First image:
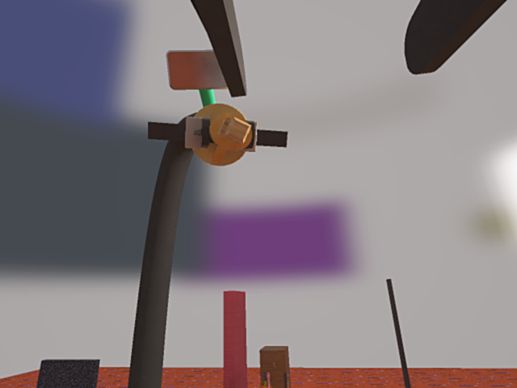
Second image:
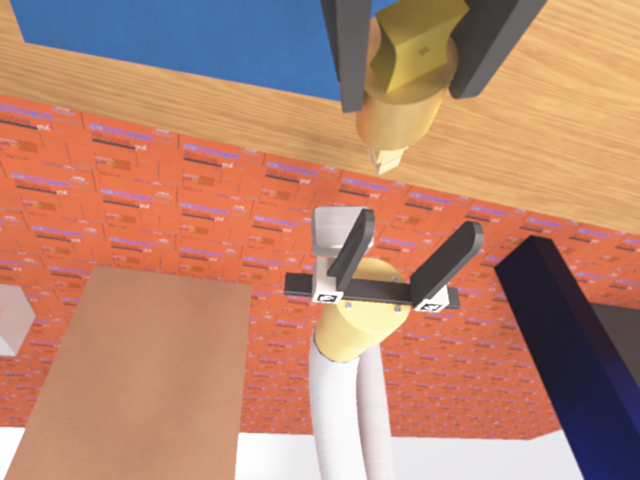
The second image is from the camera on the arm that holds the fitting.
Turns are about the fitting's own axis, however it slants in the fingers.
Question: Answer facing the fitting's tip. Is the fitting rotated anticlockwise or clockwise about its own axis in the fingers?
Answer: clockwise

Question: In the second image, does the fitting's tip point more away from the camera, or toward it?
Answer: away
